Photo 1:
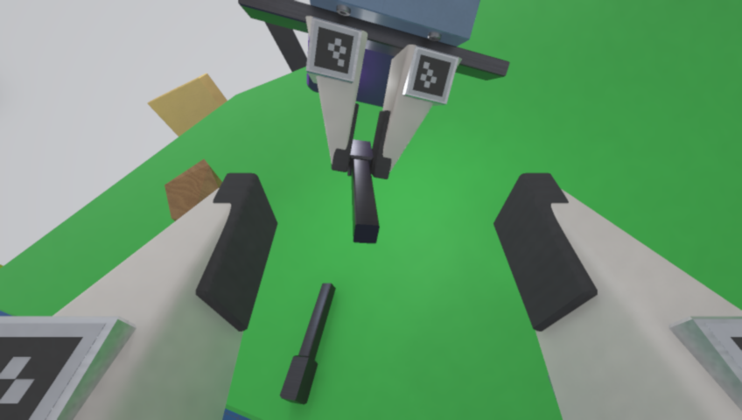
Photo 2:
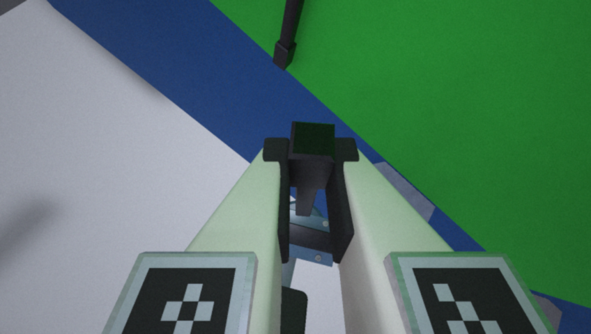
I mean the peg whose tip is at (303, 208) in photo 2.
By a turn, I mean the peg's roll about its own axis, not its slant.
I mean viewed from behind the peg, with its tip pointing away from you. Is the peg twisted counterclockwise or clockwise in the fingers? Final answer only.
Clockwise
